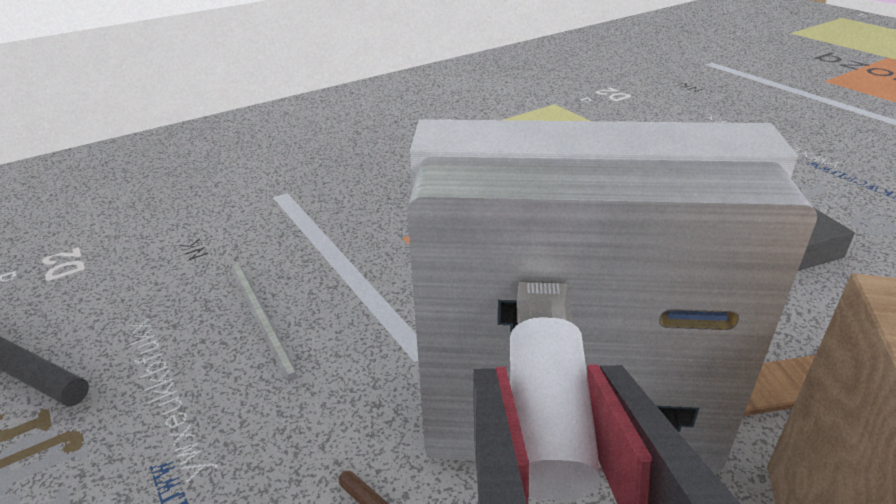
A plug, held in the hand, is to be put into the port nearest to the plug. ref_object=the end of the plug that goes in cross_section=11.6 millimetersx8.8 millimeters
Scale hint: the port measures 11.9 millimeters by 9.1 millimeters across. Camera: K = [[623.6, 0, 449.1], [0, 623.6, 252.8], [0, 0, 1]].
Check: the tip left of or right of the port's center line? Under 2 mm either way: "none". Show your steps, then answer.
Tip at (541, 292), port at (524, 313)
Gap along the axis ≈ 0.9 mm
Pushed straight in, it lands at (541, 289)
Its miss has a component of 18.3 px right
Scale that way ≈ 4.06 px/mm
Offset = 18.3 / 4.06 = 4.5 mm
Answer: Right
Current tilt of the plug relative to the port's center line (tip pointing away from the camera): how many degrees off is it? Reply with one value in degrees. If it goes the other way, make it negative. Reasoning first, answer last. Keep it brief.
If it were straight, the plug would be seen about 39° from end-on
It's seen about 44° from end-on
Its back end leans 44 - 39 = 5° away from the camera, so its tip points toward the camera
Answer: -5
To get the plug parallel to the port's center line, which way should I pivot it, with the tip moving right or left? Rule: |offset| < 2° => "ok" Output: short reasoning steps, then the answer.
Tip at (541, 292)
30 mm back along its center line: (549, 392)
If it were straight, that would be at (547, 384)
The difference has a component of 2.1 px right
At about 4.93 px/mm, that's 2.1 / 4.93 = 0.4 mm
Its back end leans asin(0.4 / 30) = 1° that way, so its tip points left
Answer: ok
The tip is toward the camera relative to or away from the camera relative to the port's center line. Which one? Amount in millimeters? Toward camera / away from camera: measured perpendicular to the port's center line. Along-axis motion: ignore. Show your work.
Tip at (541, 292), port at (524, 313)
Gap along the axis ≈ 0.9 mm
Pushed straight in, it lands at (541, 289)
Its miss has a component of 23.0 px toward the camera
Scale that way ≈ 3.11 px/mm
Offset = 23.0 / 3.11 = 7.4 mm
Answer: 7.4 mm toward
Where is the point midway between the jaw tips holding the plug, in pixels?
(545, 398)
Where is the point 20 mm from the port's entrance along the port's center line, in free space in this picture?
(525, 371)
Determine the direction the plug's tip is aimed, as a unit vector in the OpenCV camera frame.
[0.06, -0.64, 0.76]
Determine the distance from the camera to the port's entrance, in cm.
15.9 cm
